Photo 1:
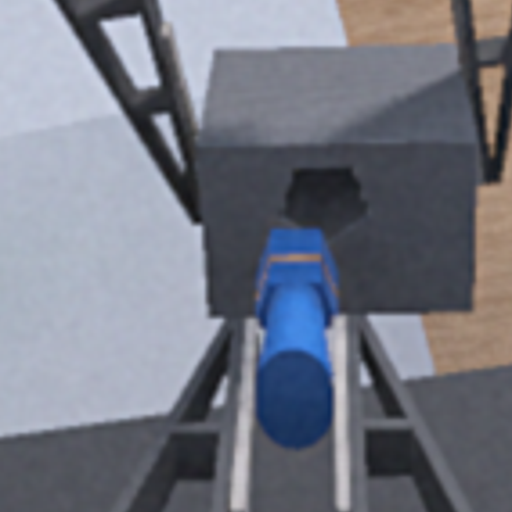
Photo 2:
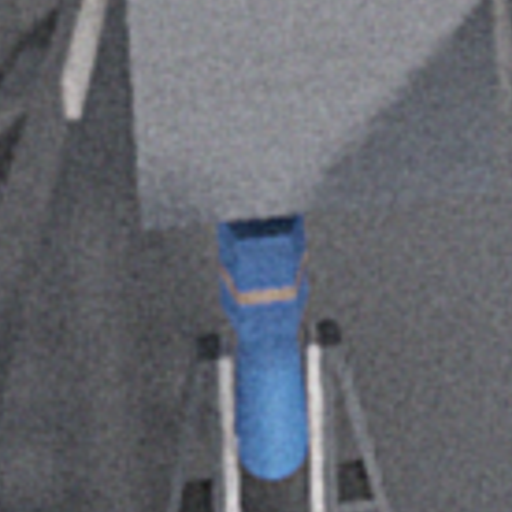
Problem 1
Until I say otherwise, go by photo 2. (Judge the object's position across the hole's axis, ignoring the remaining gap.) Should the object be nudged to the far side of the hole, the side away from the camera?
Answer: No
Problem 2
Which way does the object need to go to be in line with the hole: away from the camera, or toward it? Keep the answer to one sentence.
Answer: It needs to go toward the camera.
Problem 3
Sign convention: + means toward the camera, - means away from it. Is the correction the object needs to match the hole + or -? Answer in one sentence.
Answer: The correction is +.
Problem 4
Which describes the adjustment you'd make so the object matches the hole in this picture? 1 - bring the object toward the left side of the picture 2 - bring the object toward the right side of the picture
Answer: 2
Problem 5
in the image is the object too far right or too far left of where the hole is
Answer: too far left
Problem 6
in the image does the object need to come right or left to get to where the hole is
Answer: right
